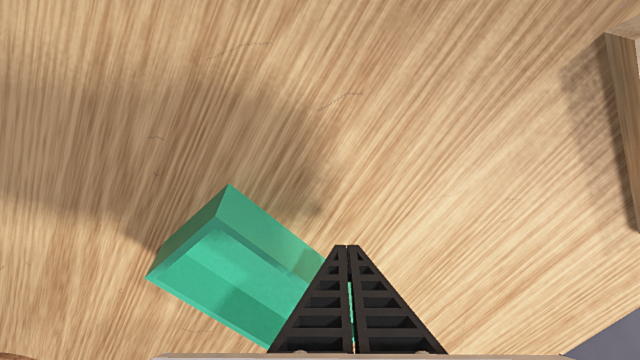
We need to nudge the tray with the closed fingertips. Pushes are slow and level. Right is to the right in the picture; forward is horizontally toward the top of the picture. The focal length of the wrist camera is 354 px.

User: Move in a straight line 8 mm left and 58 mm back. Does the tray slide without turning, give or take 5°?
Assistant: No

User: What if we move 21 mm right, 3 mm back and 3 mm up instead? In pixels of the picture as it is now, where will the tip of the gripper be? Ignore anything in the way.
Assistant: [391, 258]
